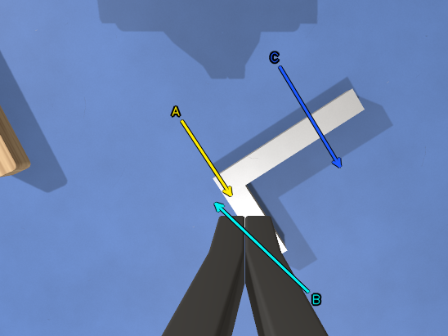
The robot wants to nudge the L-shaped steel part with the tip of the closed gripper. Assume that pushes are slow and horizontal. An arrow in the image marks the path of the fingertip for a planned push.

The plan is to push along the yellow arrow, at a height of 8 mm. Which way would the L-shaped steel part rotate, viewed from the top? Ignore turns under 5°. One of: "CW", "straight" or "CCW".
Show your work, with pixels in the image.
The push goes from (182, 121) to (230, 194).
In the image, it goes mostly down.
The center of mass is at (276, 170).
The push's line passes left of the center of mass.
Pushing down, left of the center of mass, turns it counterclockwise.
Answer: CCW
